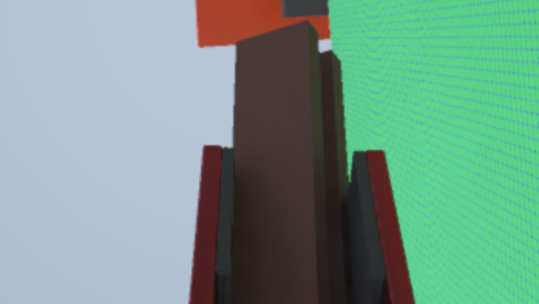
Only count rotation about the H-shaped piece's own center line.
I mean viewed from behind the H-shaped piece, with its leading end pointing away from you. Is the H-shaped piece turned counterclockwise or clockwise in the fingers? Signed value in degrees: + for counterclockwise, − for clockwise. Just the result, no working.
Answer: +29.7
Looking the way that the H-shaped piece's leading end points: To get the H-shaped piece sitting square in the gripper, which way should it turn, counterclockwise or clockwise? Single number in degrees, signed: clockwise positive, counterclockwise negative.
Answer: +29.7
